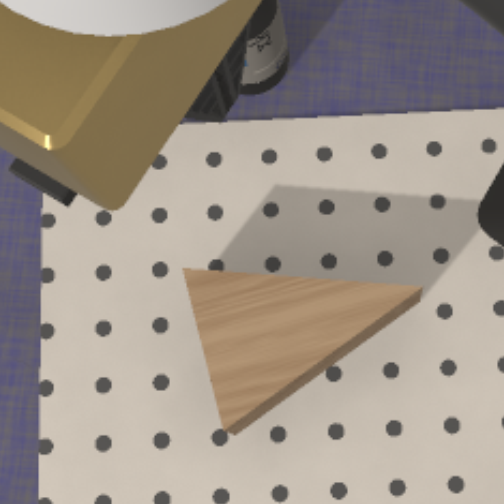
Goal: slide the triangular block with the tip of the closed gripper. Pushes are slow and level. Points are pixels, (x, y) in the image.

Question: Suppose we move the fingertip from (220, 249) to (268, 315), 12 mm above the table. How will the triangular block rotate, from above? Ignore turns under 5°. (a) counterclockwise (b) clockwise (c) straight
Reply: a
